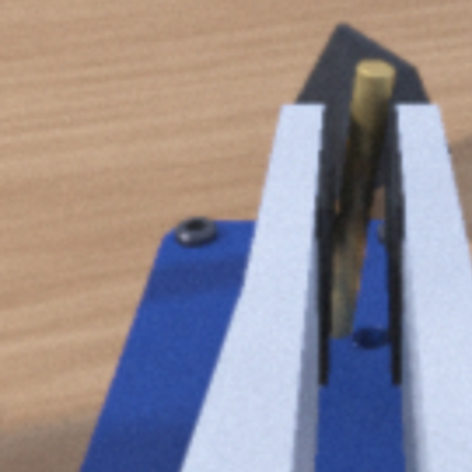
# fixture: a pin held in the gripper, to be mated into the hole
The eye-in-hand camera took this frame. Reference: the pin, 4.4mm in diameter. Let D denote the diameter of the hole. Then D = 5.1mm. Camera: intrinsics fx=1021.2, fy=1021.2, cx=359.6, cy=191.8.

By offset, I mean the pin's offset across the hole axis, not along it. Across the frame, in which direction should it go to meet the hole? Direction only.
right
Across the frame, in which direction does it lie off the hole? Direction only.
left
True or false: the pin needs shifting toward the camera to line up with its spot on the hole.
False
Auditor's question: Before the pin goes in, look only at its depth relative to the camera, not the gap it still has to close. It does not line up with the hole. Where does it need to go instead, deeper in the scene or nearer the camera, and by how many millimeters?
Deeper in the scene, 2.5 mm
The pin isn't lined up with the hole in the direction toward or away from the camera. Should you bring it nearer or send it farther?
Farther
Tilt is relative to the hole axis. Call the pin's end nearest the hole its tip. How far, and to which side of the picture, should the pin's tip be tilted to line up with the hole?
8° to the right
